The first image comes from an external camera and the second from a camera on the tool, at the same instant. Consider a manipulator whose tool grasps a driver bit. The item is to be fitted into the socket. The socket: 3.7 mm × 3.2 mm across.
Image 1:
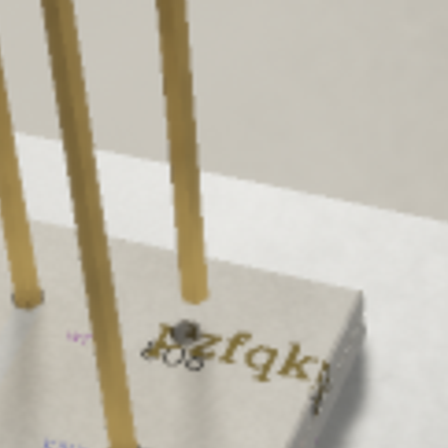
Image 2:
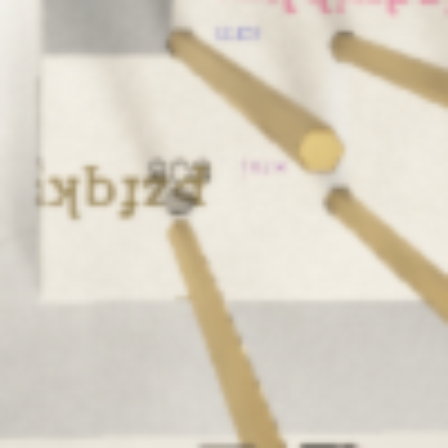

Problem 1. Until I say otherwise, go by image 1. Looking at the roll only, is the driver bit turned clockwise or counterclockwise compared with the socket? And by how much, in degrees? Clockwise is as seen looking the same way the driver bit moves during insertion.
Hard to tell from this view: somewhere between 19° clockwise and 18° counterclockwise. A closer look or another angle would help.

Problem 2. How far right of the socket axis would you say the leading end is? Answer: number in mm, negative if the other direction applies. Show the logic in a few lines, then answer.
Leading end at [194, 295], socket at [185, 332]
Gap along the axis ≈ 2.9 mm
Pushed straight in, it lands at [196, 314]
Its miss has a component of 13.4 px right
Scale that way ≈ 9.49 px/mm
Offset = 13.4 / 9.49 = 1.4 mm
Answer: +1.4

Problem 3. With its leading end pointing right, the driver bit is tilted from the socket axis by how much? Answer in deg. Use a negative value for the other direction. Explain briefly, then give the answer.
Leading end at [194, 295]
30 mm back along its center line: [177, 83]
If it were straight, that would be at [170, 89]
The difference has a component of 8.2 px right
At about 10.14 px/mm, that's 8.2 / 10.14 = 0.8 mm
Its back end leans asin(0.8 / 30) = 2° that way, so its leading end points left
Answer: -2

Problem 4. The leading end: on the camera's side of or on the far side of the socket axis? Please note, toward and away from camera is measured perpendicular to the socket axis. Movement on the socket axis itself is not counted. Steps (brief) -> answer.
Leading end at [194, 295], socket at [185, 332]
Gap along the axis ≈ 2.9 mm
Pushed straight in, it lands at [196, 314]
Its miss has a component of 17.0 px away from the camera
Scale that way ≈ 6.88 px/mm
Offset = 17.0 / 6.88 = 2.5 mm
Answer: Far side
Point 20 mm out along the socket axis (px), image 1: [169, 199]
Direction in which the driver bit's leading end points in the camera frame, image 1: [0.07, 0.68, 0.73]
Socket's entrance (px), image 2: [180, 202]
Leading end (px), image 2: [180, 232]
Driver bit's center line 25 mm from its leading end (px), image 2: [204, 292]
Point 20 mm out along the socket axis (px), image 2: [201, 238]
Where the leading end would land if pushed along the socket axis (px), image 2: [177, 227]
